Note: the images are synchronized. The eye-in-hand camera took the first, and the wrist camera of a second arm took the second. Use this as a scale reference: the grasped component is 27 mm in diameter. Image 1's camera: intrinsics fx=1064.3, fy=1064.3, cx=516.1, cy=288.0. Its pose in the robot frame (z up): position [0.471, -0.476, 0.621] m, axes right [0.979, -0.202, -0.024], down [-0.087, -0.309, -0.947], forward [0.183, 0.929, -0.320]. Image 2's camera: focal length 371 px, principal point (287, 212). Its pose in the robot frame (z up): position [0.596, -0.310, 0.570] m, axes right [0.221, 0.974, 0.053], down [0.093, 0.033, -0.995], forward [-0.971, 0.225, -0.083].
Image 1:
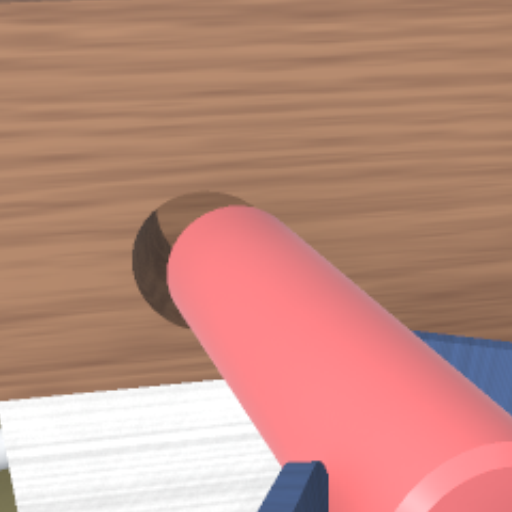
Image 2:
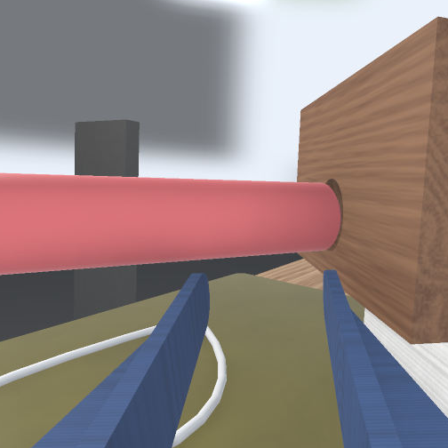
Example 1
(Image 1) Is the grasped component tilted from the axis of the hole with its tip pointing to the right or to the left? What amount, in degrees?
15.8° left

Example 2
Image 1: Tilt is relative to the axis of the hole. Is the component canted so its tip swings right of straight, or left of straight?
Left

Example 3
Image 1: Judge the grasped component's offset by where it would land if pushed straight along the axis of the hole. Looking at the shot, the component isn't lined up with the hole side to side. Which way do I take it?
Left

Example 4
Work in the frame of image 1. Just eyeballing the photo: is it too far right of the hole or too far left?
It's too far right.
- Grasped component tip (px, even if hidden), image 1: (233, 268)
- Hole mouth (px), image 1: (209, 263)
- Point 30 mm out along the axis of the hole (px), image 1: (198, 310)
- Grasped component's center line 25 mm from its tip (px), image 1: (266, 305)
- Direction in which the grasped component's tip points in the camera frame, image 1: [-0.47, -0.29, 0.84]
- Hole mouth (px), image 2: (329, 214)
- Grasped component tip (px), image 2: (323, 216)
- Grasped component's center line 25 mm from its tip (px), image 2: (267, 217)
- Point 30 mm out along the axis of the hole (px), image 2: (258, 212)
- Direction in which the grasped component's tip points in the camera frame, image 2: [0.87, -0.01, 0.48]
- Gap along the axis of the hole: 4 mm
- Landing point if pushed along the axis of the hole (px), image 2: (333, 216)
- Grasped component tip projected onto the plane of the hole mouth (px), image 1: (234, 262)

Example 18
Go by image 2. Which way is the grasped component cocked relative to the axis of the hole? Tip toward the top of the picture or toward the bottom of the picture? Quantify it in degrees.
2.5° up
